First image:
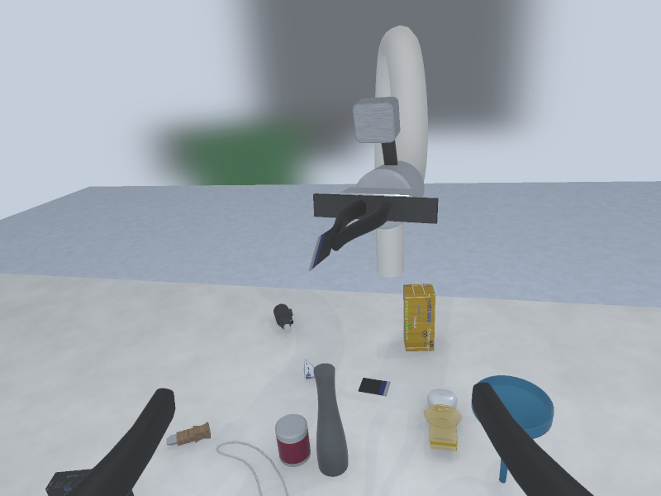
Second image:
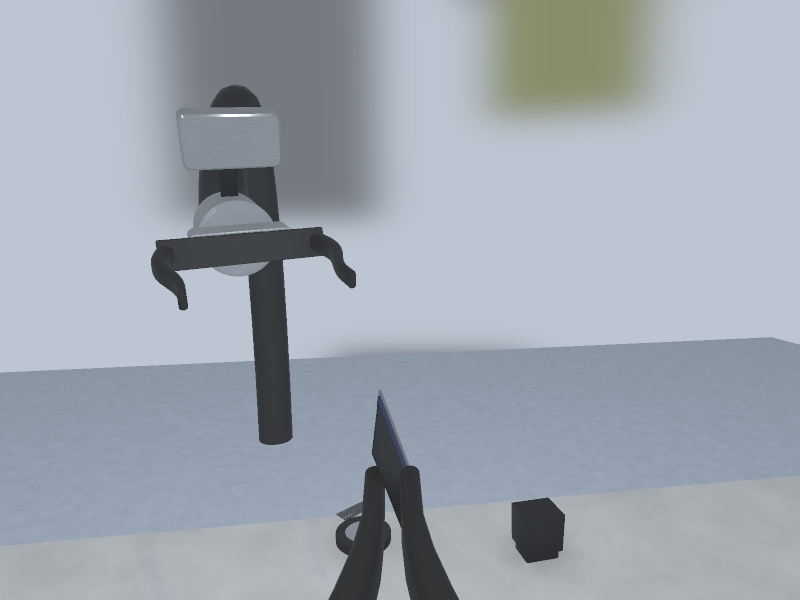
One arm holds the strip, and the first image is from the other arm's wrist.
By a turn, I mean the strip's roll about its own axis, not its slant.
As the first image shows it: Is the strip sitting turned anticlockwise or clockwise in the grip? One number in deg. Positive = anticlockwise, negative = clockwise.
-18

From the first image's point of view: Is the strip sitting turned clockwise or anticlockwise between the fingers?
clockwise

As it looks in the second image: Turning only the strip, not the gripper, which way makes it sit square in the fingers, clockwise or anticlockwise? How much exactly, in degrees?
clockwise, 18°

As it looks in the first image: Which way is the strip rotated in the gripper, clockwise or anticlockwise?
clockwise
